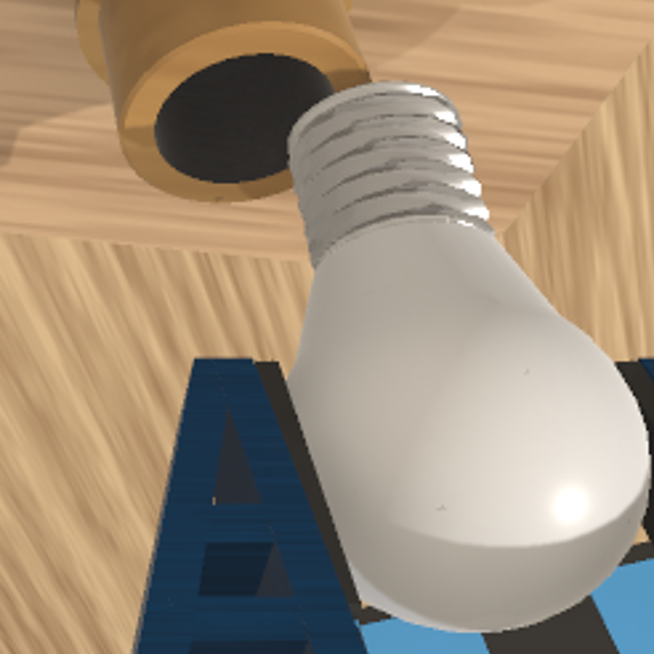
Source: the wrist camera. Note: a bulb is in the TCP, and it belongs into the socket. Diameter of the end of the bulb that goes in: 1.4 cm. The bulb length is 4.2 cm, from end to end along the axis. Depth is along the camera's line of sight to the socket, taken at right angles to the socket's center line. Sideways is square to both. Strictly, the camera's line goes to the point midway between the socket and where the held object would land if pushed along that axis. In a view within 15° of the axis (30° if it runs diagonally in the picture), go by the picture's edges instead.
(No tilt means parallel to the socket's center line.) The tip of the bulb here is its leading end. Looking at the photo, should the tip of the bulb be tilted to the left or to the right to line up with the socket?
To the left.

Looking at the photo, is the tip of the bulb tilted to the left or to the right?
To the right.

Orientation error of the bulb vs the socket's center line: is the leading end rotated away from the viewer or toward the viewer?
toward

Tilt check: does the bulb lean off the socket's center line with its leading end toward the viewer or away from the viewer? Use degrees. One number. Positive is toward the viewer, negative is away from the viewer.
8

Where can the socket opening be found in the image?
(244, 121)

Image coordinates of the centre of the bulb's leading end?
(370, 129)

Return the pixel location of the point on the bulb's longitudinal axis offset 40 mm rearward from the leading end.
(487, 596)

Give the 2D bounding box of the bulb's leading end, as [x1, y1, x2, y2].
[287, 77, 455, 175]

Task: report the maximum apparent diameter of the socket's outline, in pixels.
186 px

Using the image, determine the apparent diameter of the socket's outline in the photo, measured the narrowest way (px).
124 px

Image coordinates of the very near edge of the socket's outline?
(222, 60)

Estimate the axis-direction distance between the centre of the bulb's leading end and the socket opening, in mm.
1 mm

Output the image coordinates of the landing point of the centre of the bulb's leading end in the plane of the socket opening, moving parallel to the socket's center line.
(366, 120)
